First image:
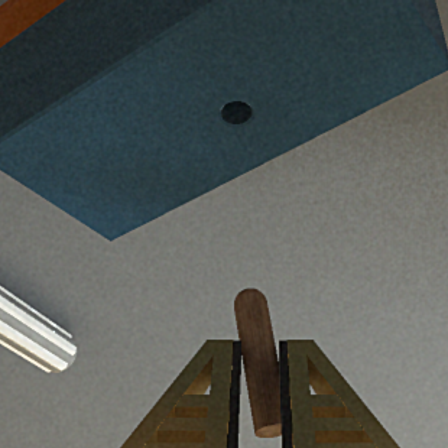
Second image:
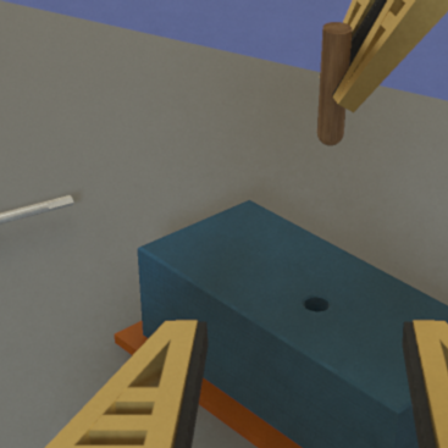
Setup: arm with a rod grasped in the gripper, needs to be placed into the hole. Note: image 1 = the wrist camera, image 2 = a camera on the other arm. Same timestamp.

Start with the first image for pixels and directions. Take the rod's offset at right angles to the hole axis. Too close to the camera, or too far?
Too close.
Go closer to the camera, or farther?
Farther.
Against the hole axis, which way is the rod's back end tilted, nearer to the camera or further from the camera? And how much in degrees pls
1° further
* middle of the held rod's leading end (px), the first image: (248, 290)
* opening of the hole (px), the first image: (236, 114)
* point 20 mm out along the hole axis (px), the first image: (241, 183)
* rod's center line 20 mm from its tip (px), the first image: (264, 381)
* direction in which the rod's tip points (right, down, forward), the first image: [-0.16, -0.88, 0.44]
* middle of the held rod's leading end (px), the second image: (329, 143)
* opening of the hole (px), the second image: (316, 303)
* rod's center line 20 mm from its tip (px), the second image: (334, 69)
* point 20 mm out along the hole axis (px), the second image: (320, 240)
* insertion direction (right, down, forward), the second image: [-0.05, 0.81, 0.59]
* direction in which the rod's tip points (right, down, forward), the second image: [-0.04, 0.75, 0.66]
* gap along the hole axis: 47.7 mm
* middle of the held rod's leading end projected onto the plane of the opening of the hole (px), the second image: (319, 302)
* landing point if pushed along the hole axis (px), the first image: (235, 112)
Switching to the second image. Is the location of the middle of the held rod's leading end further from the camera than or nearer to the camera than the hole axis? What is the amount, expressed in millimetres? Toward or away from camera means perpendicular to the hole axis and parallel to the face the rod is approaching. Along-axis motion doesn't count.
0.5 mm further
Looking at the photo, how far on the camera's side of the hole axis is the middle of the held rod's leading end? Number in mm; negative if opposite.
-0.5
